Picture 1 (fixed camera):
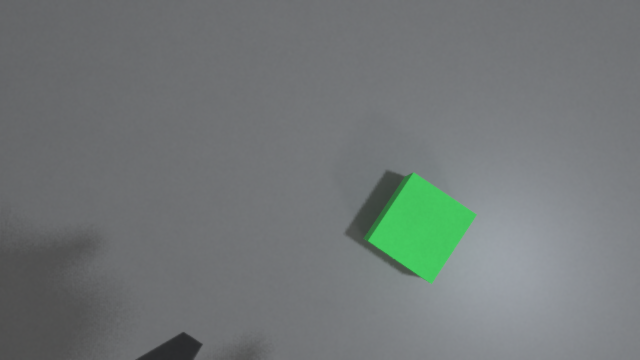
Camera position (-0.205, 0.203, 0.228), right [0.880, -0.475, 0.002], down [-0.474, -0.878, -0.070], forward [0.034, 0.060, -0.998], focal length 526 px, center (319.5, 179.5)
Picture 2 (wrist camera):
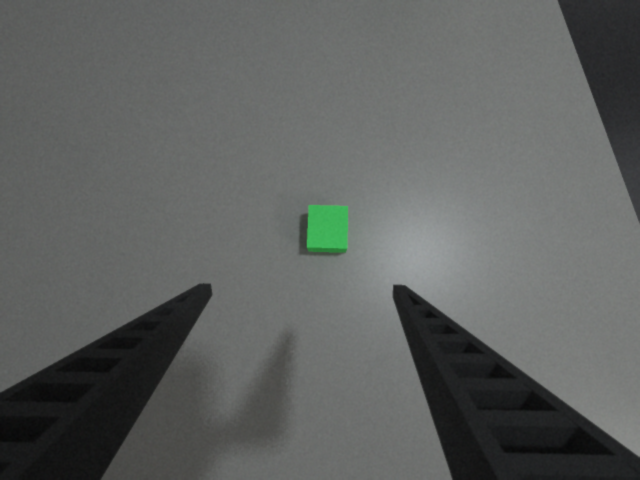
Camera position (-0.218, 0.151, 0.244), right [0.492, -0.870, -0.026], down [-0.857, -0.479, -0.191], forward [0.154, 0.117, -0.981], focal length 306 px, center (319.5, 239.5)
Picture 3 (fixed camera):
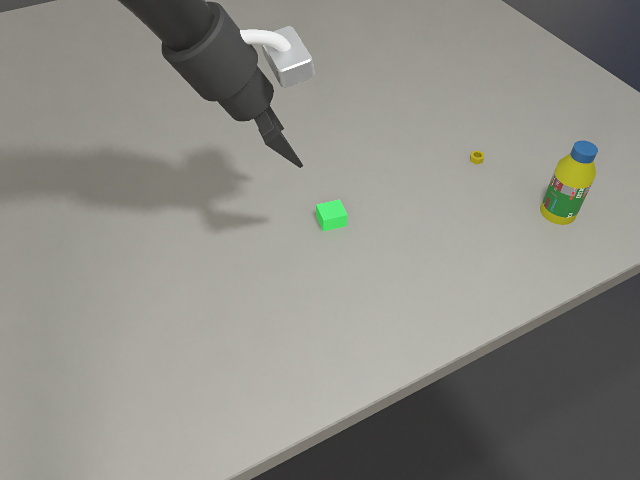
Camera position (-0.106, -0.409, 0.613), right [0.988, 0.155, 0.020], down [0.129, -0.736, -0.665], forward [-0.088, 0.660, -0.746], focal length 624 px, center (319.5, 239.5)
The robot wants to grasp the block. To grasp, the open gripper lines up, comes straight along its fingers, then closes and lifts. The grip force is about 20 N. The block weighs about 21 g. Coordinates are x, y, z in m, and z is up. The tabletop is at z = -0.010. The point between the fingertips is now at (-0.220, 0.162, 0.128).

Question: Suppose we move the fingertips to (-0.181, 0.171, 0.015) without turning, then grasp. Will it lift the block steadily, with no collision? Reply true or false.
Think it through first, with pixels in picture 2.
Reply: Open fingertips: (284, 242) and (374, 242)
Their height above the table: 0.025 m
Way in: clear.
Between the pads: nothing. They close 0.003 m short of it.
Answer: false

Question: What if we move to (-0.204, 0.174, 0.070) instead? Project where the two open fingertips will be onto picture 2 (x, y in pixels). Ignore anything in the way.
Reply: (245, 257) and (364, 257)

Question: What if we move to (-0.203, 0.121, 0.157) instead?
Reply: (329, 303) and (581, 305)

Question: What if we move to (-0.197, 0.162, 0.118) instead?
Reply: (250, 240) and (413, 241)

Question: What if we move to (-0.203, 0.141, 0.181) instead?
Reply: (245, 256) and (577, 257)
